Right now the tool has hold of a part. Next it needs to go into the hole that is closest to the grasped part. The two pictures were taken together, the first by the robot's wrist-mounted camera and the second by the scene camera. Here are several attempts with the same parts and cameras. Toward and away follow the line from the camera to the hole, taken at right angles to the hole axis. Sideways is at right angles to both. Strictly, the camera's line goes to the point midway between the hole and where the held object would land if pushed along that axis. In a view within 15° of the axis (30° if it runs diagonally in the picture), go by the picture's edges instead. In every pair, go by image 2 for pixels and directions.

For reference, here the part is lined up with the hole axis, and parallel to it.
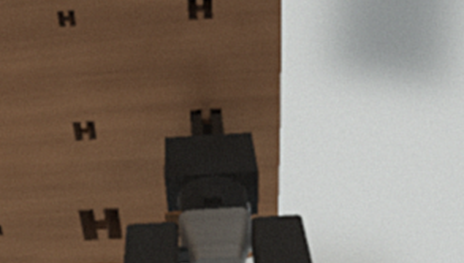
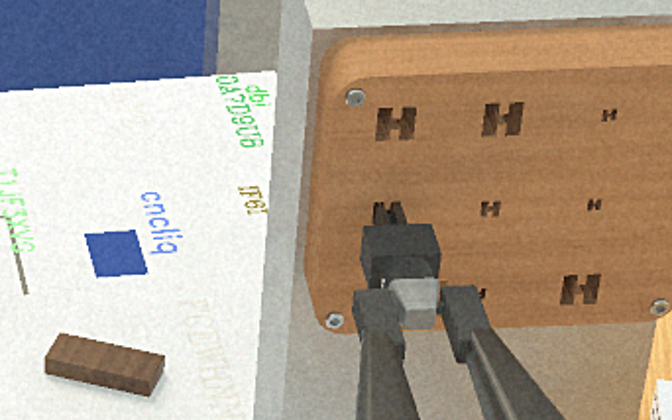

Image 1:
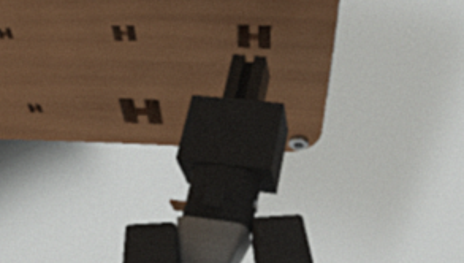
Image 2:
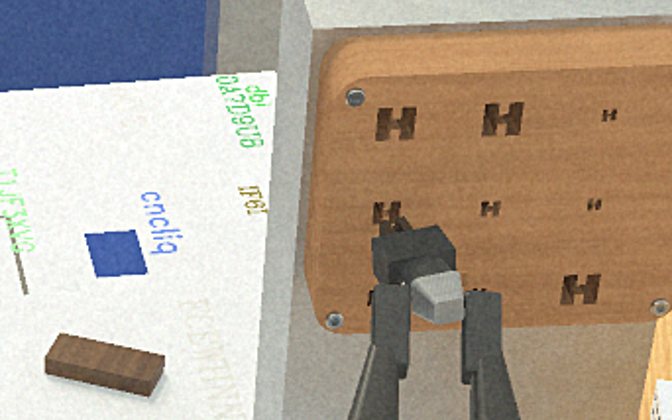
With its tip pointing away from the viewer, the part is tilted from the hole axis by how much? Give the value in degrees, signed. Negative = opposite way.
+5

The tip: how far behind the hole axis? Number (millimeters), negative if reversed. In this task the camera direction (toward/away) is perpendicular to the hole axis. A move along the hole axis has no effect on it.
0.0

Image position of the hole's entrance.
(386, 213)

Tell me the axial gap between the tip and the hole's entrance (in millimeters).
7.8 mm
